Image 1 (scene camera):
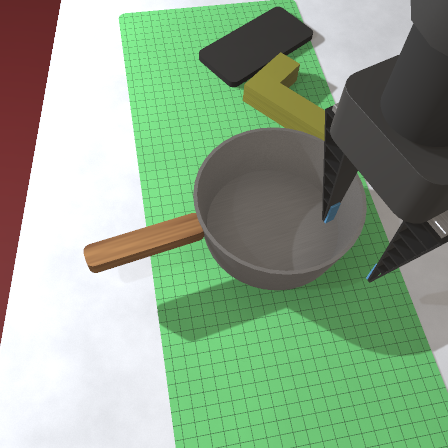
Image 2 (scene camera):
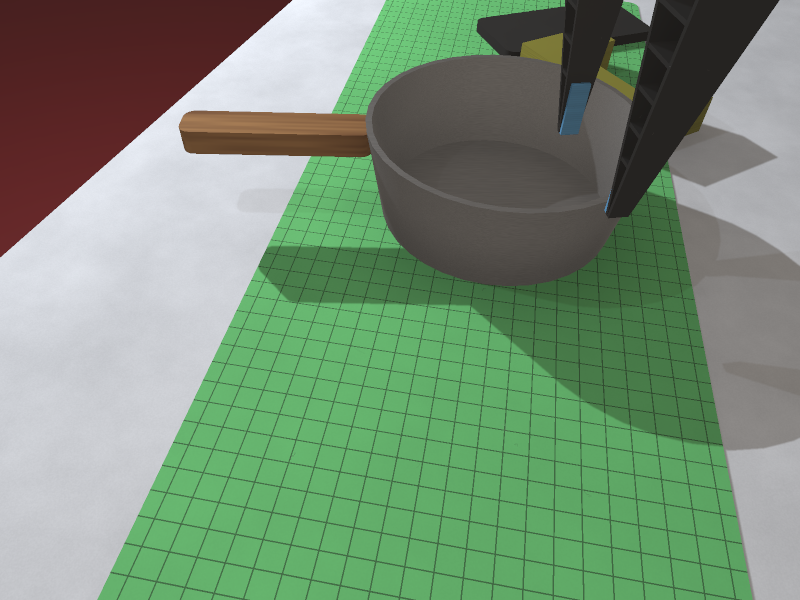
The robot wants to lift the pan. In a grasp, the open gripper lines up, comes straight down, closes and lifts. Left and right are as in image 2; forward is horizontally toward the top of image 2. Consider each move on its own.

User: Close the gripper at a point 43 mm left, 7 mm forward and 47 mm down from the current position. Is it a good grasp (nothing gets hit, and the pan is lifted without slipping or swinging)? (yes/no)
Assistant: no

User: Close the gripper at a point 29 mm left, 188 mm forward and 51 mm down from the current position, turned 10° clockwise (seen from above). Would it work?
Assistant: No.
